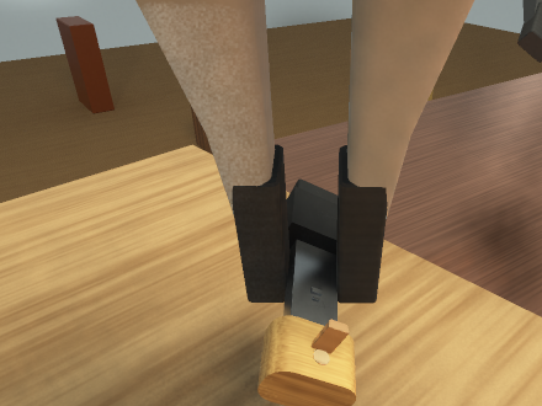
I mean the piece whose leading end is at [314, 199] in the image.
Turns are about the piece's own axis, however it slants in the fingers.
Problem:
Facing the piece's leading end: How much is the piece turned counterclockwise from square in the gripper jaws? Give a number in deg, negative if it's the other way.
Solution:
27.4

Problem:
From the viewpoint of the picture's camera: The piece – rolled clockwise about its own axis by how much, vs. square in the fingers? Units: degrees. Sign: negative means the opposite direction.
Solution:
27.4

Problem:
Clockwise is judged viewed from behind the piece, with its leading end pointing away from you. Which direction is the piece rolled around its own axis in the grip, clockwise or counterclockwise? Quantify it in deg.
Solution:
clockwise, 27.4°
